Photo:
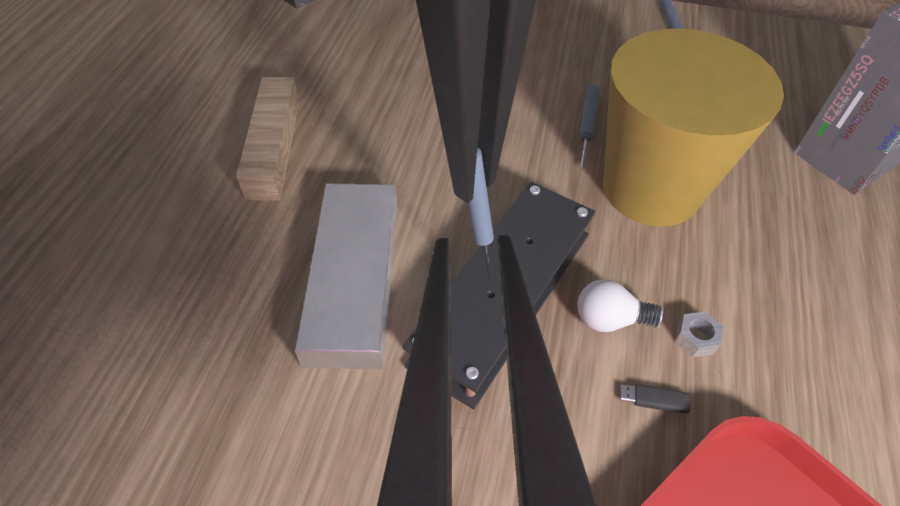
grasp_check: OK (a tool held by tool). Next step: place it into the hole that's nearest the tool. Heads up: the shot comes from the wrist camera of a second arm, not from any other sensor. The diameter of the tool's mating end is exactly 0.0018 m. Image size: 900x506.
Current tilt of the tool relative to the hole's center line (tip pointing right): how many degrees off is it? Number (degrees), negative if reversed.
9

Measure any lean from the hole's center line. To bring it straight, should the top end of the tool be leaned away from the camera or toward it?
Lean it 2 degrees toward the camera.

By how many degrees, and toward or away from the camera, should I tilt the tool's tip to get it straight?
2 degrees, away from the camera.
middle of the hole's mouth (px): x=490, y=294
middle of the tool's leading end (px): x=490, y=279
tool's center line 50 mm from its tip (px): x=478, y=205
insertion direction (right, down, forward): [-0.01, 0.59, 0.81]
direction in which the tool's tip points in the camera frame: [0.15, 0.63, 0.76]
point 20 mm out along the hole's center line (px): x=493, y=271
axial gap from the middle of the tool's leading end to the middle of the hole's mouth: 12.5 mm
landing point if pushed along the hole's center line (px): x=489, y=293
